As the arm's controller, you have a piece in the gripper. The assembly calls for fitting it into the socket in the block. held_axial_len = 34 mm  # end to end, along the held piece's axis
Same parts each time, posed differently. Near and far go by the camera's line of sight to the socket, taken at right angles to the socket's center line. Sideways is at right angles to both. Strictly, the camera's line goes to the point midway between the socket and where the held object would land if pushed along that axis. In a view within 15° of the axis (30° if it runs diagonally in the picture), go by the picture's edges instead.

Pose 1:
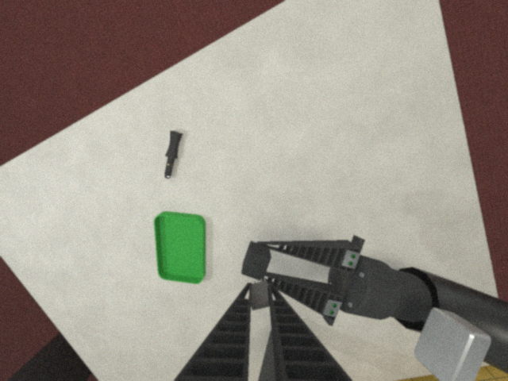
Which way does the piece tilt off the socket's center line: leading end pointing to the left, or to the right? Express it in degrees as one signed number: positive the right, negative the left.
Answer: 0

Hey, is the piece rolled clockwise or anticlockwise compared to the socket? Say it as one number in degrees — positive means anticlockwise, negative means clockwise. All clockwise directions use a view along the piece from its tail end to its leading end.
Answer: 33

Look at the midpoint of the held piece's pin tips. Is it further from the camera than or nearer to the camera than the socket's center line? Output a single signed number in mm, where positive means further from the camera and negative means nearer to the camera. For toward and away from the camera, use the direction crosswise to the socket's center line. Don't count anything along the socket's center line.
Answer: 0

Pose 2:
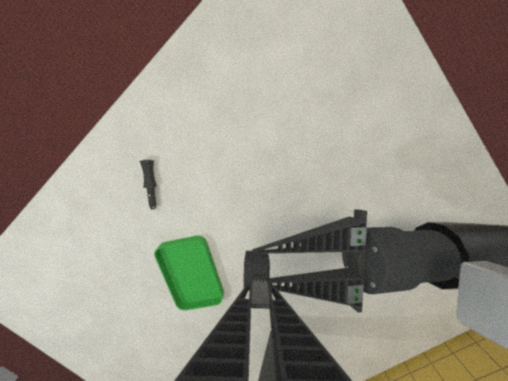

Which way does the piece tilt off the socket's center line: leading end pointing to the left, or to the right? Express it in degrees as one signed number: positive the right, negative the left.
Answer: 0

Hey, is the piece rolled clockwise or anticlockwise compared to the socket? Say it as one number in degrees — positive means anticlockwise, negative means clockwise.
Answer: 0

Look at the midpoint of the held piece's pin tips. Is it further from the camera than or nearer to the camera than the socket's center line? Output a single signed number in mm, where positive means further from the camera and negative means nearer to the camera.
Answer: 0

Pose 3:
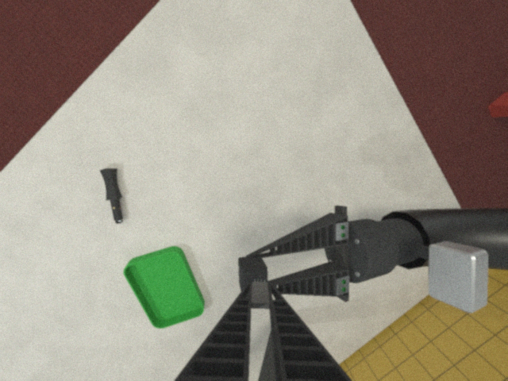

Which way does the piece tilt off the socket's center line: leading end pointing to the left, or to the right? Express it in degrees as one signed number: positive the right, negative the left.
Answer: 10

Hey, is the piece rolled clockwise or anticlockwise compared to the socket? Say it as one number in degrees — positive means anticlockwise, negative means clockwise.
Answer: -4

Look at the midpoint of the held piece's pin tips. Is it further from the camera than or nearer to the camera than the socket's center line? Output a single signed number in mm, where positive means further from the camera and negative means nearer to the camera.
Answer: -3

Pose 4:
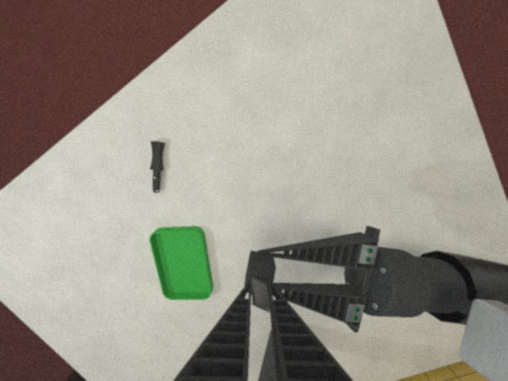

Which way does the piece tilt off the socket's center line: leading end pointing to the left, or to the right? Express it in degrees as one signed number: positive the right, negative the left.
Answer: -3

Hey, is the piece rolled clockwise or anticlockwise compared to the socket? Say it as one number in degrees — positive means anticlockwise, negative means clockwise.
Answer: -16

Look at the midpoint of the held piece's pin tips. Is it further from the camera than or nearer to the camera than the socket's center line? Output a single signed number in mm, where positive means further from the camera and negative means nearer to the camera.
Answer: 1

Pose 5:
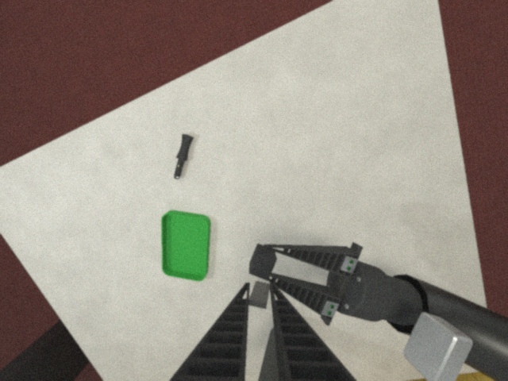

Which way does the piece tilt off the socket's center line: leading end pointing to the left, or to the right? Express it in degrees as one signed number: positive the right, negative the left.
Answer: 9

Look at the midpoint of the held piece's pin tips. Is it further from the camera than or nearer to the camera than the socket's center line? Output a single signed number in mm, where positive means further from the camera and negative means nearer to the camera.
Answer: -8

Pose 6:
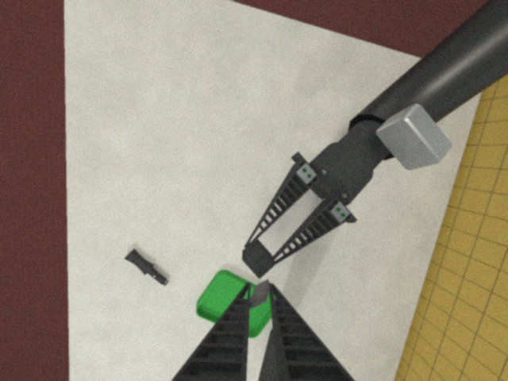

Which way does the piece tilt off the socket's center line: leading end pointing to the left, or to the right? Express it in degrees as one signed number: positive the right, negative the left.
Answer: 11

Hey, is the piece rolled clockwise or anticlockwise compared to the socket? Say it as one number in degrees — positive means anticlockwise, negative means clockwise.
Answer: -11

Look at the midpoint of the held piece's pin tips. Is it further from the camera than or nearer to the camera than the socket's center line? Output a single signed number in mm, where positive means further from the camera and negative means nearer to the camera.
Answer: 7

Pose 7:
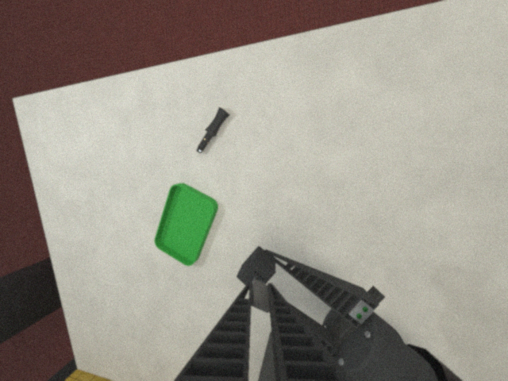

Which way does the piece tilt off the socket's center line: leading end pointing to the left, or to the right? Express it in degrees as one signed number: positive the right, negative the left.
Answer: -7

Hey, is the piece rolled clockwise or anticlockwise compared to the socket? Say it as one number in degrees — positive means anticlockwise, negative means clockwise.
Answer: 15

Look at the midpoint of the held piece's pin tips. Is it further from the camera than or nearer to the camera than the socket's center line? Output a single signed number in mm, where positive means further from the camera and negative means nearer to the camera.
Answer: 2

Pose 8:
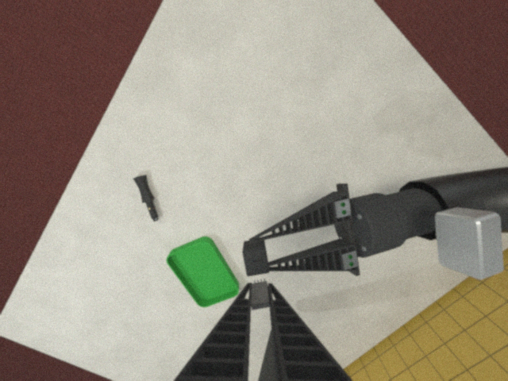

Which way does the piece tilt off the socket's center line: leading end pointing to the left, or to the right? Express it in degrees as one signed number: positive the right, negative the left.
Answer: 0

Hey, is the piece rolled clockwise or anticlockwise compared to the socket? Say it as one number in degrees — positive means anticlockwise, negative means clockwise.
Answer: 1

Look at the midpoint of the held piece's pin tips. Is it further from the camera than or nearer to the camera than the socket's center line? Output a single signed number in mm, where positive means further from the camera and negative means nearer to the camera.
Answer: 4
